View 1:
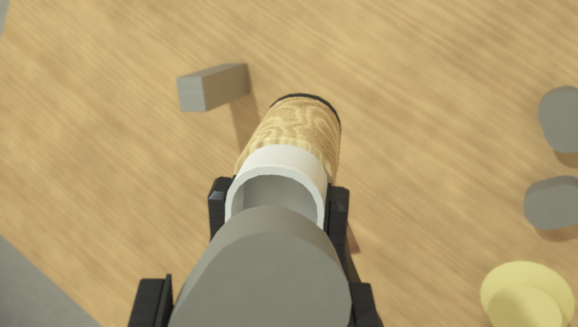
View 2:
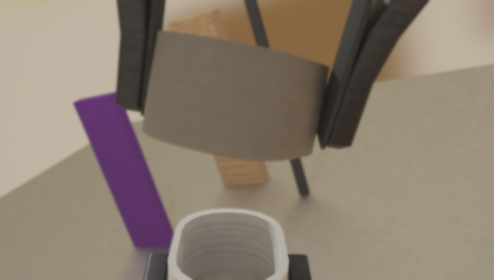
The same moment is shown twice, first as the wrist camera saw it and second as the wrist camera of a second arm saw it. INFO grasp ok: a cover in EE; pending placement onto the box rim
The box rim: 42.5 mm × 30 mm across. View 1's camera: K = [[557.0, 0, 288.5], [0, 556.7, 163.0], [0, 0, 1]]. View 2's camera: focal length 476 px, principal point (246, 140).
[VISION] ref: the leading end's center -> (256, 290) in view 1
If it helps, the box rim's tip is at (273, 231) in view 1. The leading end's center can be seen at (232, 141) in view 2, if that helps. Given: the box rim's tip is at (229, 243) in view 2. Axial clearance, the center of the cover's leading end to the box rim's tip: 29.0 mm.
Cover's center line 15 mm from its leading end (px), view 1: (256, 316)
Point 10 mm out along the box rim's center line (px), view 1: (268, 247)
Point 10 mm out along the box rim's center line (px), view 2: (229, 209)
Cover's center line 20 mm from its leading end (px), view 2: (247, 59)
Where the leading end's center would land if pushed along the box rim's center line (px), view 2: (229, 248)
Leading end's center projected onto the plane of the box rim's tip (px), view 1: (273, 238)
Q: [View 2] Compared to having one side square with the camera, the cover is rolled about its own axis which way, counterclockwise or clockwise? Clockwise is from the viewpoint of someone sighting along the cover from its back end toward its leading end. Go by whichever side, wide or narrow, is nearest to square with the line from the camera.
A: Clockwise
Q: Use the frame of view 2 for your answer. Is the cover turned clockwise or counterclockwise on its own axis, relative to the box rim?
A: Clockwise
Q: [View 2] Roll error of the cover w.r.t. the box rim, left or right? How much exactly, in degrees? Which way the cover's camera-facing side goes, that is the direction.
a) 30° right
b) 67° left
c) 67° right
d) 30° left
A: d
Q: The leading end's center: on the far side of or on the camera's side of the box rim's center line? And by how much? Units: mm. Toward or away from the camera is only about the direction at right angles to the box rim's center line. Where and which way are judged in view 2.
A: Camera's side, 2.2 mm
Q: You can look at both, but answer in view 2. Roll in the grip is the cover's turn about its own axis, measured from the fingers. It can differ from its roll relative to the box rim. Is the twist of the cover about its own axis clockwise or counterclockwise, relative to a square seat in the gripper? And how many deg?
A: Clockwise, 31°
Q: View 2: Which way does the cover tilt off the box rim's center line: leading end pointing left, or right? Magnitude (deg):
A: Left, 9°
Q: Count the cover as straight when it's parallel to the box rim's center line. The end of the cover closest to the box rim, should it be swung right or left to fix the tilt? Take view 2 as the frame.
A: It should be swung right.
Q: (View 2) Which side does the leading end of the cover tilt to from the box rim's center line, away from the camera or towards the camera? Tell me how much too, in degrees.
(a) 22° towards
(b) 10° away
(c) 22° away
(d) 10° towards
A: d
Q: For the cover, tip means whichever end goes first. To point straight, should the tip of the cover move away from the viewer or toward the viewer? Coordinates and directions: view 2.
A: away
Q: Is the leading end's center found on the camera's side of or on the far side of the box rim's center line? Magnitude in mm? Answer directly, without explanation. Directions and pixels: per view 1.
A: Far side, 2.1 mm
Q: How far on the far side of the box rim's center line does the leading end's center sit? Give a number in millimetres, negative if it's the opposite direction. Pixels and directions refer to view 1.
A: +2.1
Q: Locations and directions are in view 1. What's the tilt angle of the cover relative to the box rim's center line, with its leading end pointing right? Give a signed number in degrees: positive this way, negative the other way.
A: -7
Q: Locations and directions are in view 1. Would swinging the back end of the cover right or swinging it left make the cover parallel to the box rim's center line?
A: Left
